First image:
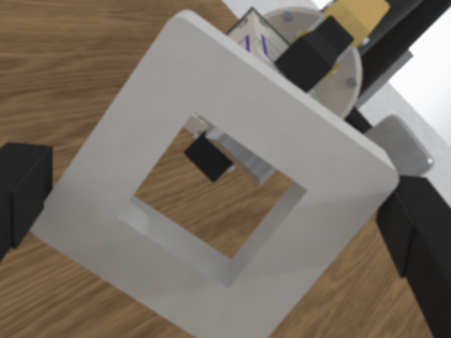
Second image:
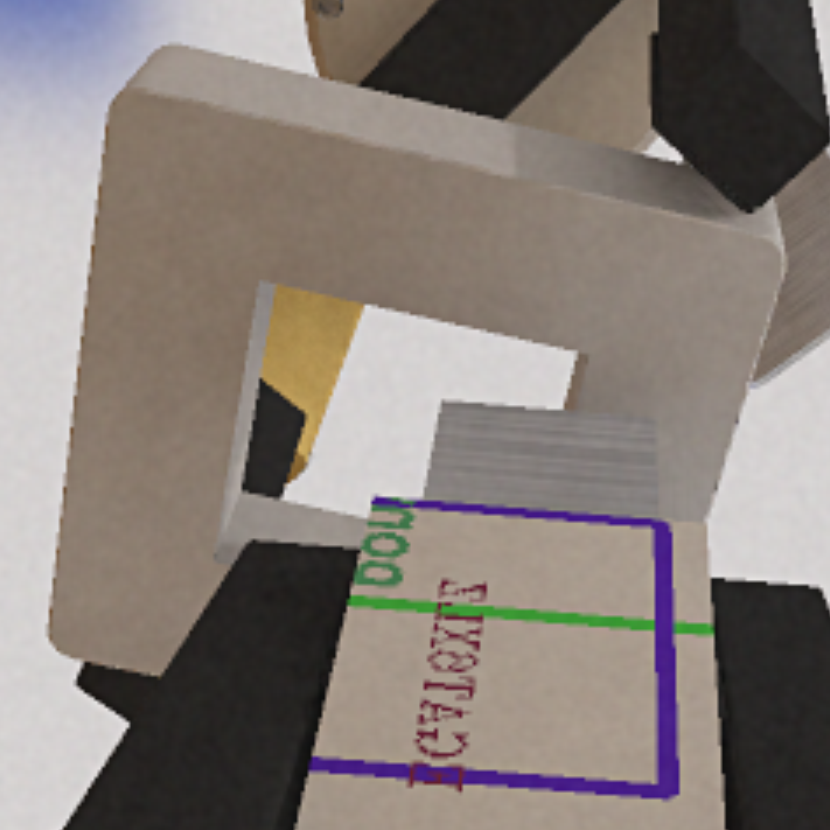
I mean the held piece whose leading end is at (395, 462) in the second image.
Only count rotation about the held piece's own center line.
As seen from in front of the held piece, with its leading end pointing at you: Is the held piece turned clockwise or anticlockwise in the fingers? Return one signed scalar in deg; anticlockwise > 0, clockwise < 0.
30.5
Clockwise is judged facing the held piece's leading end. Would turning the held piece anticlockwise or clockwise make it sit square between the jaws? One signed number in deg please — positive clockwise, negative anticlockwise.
30.5
